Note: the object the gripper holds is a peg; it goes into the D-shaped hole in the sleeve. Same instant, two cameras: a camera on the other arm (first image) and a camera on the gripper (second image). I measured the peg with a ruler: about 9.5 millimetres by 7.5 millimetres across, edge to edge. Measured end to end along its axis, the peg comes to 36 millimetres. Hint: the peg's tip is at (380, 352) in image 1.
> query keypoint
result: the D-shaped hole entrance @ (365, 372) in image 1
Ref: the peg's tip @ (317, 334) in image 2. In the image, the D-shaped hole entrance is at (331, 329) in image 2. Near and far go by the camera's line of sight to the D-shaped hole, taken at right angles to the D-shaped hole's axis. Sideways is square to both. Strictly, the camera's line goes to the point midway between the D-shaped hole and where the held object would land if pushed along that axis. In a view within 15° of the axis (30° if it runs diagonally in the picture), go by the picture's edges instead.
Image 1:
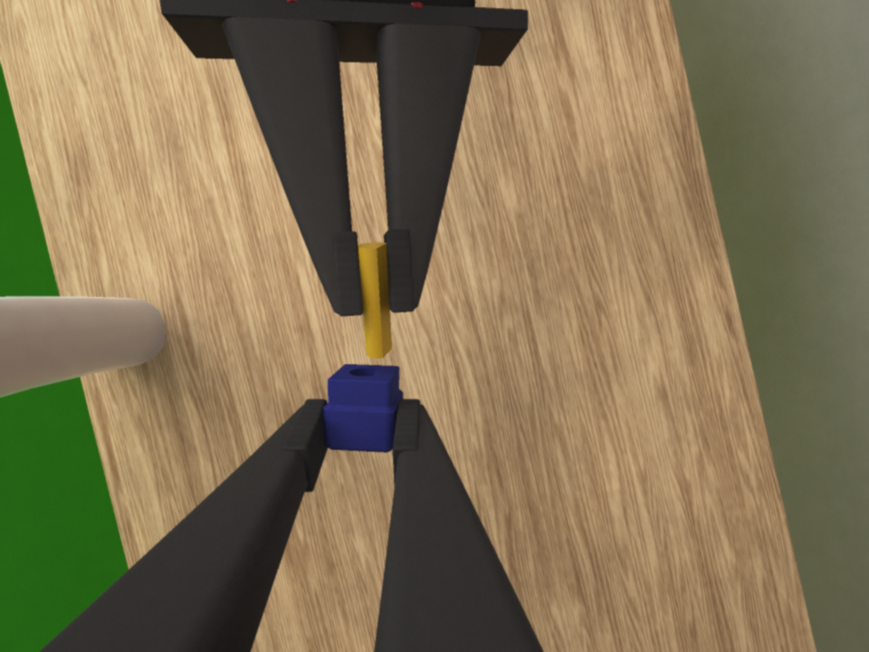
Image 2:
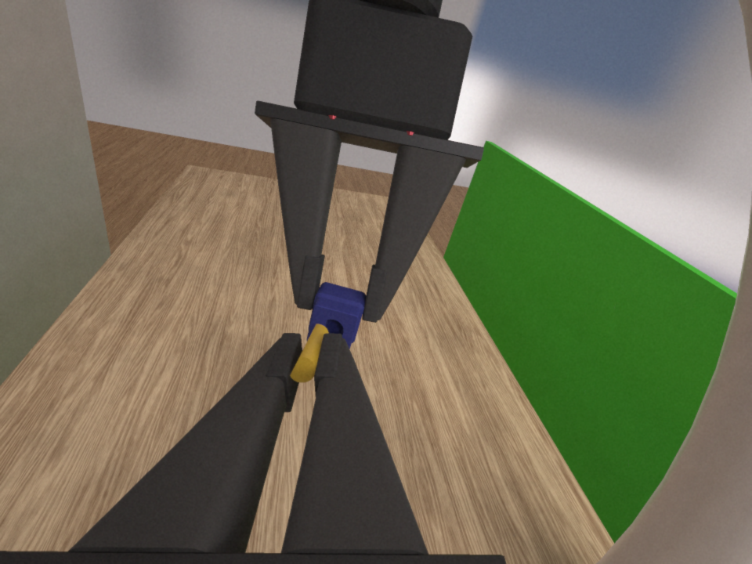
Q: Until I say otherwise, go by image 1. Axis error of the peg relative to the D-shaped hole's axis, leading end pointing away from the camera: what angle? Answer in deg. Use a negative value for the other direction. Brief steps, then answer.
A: If it were straight, the peg would be seen about 77° from end-on
It's seen about 65° from end-on
Its rear end leans 77 - 65 = 12° toward the camera, so its leading end points away from the camera
Final answer: 12

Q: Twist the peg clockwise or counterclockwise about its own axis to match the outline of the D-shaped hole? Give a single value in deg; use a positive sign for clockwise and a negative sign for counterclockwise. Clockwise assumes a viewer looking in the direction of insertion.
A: -13

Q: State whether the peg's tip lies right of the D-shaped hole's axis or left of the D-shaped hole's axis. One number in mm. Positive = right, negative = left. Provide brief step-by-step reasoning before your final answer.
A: Leading end at (380, 352), D-shaped hole at (365, 372)
Gap along the axis ≈ 7.2 mm
Pushed straight in, it lands at (380, 372)
Its miss has a component of 14.7 px right
Scale that way ≈ 2.96 px/mm
Offset = 14.7 / 2.96 = 5.0 mm
Final answer: 5.0

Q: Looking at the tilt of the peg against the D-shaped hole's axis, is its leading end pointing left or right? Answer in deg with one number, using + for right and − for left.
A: 3

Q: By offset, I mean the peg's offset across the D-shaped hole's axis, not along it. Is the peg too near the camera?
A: Yes

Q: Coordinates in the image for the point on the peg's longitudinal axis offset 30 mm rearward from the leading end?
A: (374, 265)

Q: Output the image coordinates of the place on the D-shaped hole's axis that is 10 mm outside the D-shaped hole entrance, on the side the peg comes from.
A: (365, 343)

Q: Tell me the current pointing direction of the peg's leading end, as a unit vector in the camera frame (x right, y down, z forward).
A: [0.01, 0.93, 0.37]

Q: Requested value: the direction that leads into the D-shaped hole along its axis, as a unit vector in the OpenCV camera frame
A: [-0.02, 0.99, 0.16]

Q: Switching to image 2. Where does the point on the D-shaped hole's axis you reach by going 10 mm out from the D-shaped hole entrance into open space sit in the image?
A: (327, 341)

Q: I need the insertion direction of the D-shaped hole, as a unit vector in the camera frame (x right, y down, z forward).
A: [0.07, -0.40, 0.91]

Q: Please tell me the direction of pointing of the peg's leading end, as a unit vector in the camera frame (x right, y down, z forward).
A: [0.00, -0.20, 0.98]

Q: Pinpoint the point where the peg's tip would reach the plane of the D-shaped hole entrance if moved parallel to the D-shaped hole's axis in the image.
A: (321, 325)

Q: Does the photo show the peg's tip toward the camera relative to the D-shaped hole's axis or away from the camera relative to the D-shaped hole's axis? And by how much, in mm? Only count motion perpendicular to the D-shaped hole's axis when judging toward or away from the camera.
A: 0.0 mm
